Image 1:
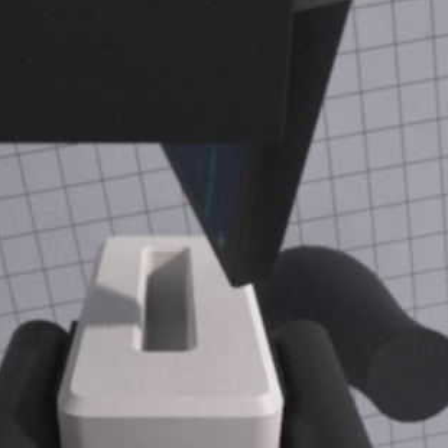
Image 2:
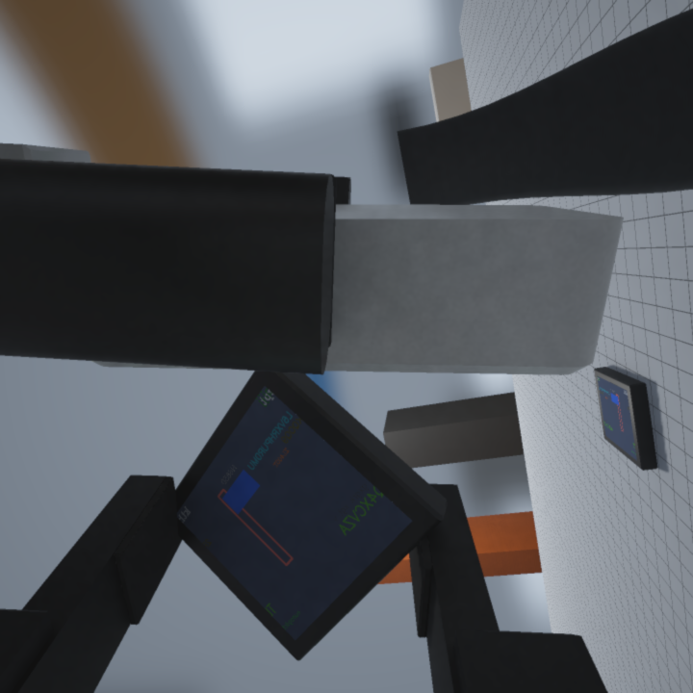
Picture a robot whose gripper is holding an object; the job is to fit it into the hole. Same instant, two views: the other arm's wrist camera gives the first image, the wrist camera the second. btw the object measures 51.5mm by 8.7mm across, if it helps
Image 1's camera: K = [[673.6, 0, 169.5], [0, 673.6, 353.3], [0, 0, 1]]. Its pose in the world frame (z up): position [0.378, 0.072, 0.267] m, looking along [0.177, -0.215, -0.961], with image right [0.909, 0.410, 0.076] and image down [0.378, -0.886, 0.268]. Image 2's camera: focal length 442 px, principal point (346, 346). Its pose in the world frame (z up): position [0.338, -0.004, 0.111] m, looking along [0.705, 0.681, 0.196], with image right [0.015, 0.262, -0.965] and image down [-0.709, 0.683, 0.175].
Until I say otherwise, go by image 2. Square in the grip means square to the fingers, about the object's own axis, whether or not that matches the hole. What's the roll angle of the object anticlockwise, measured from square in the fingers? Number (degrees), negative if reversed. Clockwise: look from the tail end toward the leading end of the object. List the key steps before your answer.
Across its leading end, its midline runs from (274, 355) to (444, 507)
Square in the fingers, that would run from (258, 368) to (444, 482)
So it's rolled about 22° anticlockwise
=> 22
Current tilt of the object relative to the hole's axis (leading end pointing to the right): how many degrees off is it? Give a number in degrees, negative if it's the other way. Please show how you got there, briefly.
Leading end at (355, 428)
50 mm back along its center line: (245, 562)
If it were straight, that would be at (354, 594)
The difference has a component of 108.1 px to the left
At about 3.84 px/mm, that's 108.1 / 3.84 = 28.2 mm
Its tail end leans asin(28.2 / 50) = 34° that way, so its leading end points to the right
=> 34
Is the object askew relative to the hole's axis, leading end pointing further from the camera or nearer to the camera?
nearer
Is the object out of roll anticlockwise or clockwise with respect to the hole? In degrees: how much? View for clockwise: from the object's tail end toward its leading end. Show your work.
Across its leading end, its midline runs from (274, 355) to (444, 507)
Matched to the hole, that would run from (258, 368) to (444, 483)
So it's rolled about 21° anticlockwise
=> anticlockwise, 21°
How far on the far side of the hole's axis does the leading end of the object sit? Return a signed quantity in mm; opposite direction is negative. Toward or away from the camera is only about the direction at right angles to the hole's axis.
6.8
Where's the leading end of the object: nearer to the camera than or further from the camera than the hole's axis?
further
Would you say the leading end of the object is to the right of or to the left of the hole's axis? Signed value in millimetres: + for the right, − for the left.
-0.2
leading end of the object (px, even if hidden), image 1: (200, 181)
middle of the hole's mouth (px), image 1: (165, 290)
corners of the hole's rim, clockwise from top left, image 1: (146, 247), (186, 247), (192, 348), (137, 348)
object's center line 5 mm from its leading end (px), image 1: (201, 163)
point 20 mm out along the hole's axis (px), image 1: (165, 197)
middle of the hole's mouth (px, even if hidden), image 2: (356, 338)
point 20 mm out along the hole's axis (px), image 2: (356, 430)
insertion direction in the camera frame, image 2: [0.00, -0.94, -0.35]
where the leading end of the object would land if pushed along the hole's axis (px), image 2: (356, 327)
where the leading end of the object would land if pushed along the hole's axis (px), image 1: (197, 290)
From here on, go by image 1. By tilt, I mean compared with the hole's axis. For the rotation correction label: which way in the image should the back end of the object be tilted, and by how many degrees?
Left, 2°
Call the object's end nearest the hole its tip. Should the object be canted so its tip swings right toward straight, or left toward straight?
Right
